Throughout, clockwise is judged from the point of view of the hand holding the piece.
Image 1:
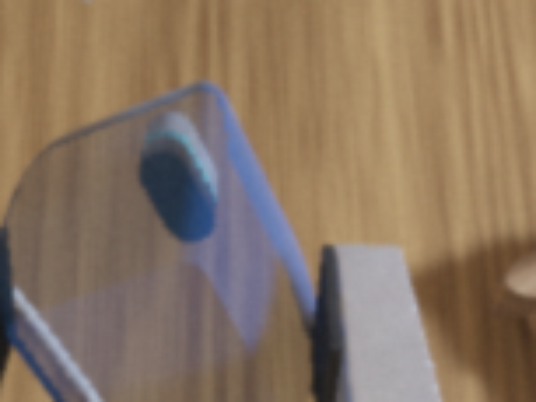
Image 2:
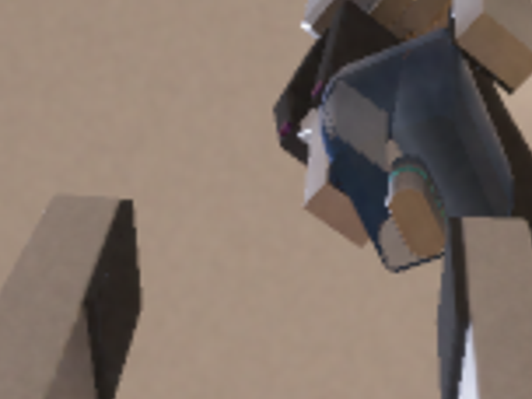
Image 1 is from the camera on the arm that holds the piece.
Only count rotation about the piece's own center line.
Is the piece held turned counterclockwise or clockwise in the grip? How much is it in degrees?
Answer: Counterclockwise, 26°
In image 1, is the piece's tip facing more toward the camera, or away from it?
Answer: Away
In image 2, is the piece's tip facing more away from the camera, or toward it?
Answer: Toward
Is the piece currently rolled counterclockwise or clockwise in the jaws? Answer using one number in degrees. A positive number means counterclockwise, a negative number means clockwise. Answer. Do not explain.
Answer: 26
